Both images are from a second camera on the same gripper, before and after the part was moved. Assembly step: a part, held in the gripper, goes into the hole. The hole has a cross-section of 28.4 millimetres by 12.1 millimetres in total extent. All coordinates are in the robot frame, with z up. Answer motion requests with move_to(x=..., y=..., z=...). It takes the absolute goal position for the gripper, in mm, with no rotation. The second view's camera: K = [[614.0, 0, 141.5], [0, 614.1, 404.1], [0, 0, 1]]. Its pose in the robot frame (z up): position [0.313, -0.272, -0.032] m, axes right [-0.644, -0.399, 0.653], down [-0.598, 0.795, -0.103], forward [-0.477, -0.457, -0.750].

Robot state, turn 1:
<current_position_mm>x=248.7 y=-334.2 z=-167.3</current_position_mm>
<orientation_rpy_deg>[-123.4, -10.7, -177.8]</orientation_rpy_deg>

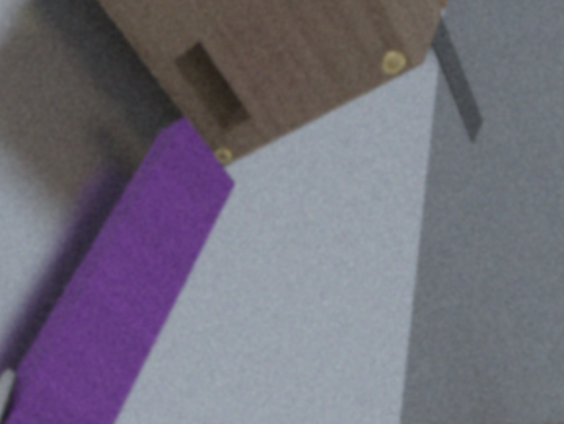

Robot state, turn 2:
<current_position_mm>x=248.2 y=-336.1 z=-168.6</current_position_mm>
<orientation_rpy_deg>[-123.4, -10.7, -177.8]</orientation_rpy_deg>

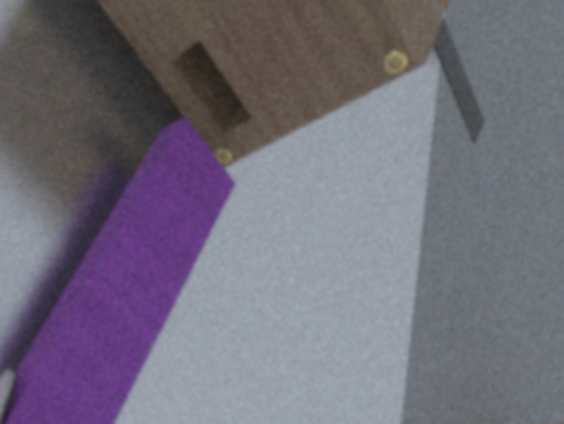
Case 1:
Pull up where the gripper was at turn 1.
x=248.7 y=-334.2 z=-167.3
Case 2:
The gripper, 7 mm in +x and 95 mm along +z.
move_to(x=255.2, y=-336.1, z=-73.6)
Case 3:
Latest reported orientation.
[-123.4, -10.7, -177.8]
